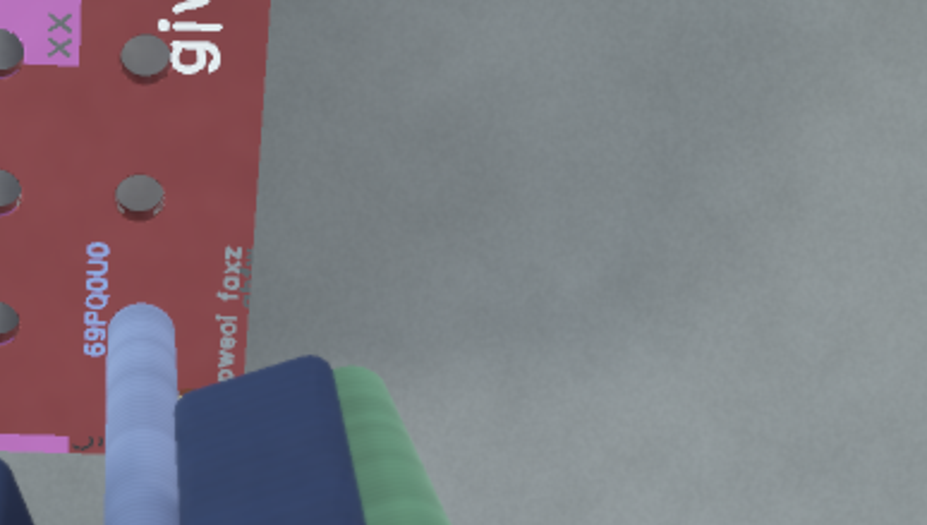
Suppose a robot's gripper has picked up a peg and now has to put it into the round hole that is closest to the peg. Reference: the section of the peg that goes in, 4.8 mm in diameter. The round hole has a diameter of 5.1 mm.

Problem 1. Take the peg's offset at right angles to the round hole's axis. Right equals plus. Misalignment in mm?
-1.0 mm
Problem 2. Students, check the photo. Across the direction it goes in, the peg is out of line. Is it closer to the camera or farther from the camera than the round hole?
Farther
